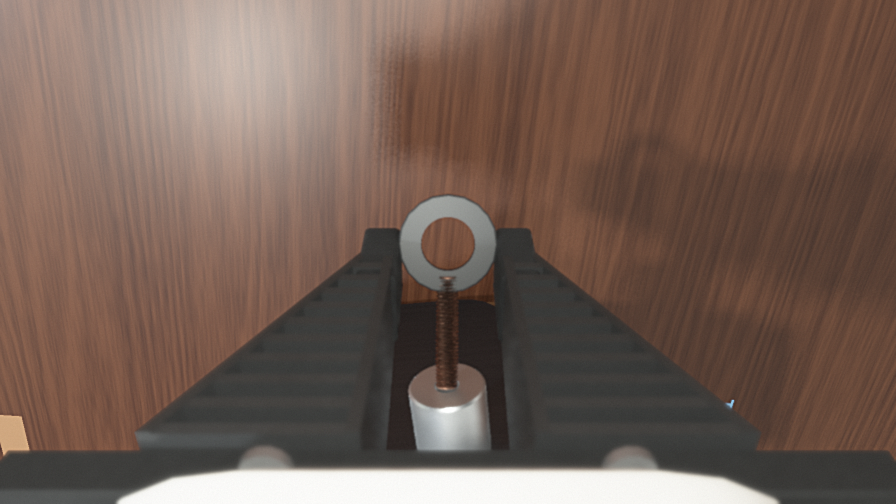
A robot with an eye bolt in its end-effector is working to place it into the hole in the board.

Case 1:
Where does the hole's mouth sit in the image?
(446, 384)
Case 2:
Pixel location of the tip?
(446, 386)
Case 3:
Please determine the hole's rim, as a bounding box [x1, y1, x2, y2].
[434, 377, 459, 392]
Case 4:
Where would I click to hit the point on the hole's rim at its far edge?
(445, 377)
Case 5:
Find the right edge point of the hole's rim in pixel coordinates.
(459, 383)
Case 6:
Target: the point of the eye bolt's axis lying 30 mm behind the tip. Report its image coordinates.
(448, 214)
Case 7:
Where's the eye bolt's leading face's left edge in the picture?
(435, 386)
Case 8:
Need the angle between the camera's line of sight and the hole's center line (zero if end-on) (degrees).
53°
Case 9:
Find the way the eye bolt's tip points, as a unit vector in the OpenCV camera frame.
[-0.01, 0.99, 0.10]
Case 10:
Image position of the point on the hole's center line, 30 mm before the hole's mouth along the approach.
(427, 232)
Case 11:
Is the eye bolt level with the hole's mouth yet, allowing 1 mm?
yes
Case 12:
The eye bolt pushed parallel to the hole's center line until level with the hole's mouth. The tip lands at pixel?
(447, 390)
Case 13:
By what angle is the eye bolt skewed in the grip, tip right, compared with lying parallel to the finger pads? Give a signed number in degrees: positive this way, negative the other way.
-1
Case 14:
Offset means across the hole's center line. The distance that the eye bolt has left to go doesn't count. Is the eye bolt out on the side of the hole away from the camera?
No
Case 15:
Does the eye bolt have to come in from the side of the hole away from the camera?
No
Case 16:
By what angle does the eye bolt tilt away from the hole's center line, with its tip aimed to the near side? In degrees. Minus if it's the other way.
+21
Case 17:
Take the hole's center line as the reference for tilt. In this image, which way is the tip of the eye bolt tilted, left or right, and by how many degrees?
Left, 7 degrees
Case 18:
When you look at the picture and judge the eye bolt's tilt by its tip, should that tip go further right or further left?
The tip should go further right.
